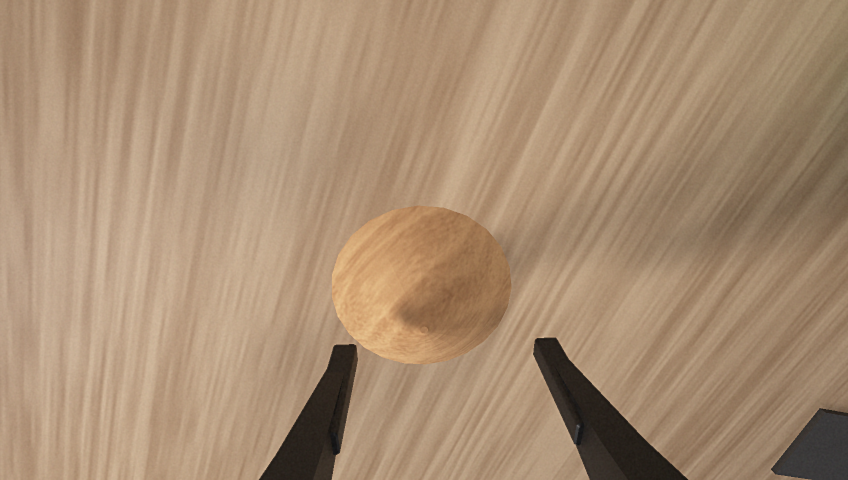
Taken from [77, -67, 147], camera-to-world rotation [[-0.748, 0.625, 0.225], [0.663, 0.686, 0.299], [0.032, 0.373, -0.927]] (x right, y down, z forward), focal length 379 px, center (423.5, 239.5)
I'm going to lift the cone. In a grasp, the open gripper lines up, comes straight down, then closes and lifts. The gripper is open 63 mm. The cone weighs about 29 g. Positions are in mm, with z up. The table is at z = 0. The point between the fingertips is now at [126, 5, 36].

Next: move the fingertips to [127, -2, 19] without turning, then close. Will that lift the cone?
No.

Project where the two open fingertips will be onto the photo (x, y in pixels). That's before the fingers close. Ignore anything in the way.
[350, 313] and [509, 308]

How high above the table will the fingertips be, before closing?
19 mm
